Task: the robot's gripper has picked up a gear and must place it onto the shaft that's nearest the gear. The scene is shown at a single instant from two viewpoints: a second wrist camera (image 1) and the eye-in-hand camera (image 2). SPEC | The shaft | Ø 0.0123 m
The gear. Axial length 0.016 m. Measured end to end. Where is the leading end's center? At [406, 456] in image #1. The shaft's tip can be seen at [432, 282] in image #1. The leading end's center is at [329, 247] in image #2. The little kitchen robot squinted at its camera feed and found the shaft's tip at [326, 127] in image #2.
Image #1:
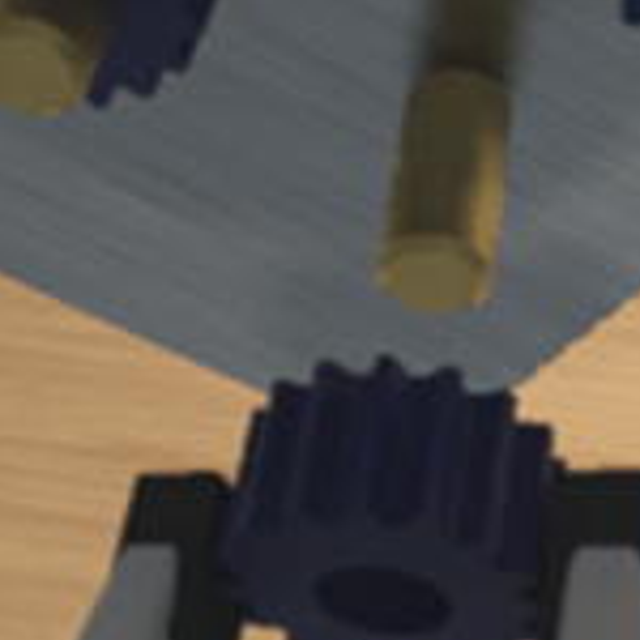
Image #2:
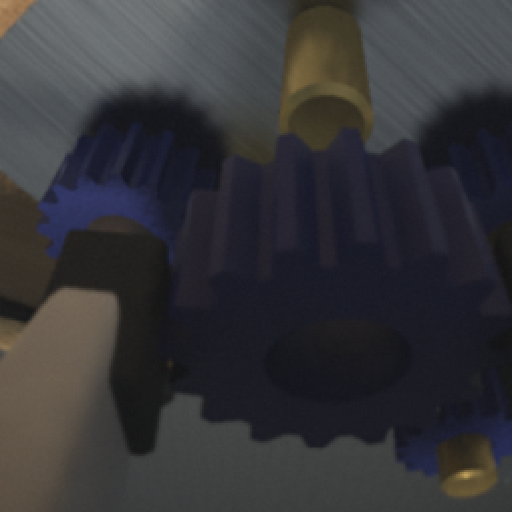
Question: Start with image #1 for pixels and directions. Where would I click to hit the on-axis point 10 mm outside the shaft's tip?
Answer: [422, 360]
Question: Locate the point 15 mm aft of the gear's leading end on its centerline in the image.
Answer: [383, 595]
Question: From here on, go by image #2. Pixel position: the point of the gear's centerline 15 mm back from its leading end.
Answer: [337, 358]
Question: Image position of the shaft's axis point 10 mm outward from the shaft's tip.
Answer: [327, 173]
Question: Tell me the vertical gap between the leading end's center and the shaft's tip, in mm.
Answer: 22 mm
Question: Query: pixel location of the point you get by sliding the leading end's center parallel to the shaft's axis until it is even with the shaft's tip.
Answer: [326, 133]
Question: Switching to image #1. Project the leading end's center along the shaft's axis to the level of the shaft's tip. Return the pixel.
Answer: [430, 277]
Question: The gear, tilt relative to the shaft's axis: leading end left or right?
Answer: Right
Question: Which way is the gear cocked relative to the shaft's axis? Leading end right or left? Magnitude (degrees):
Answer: Right, 2.4°
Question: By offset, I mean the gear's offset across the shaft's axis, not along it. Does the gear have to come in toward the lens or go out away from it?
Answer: out
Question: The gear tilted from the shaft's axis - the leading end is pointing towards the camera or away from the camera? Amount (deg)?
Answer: Away, 0.1°
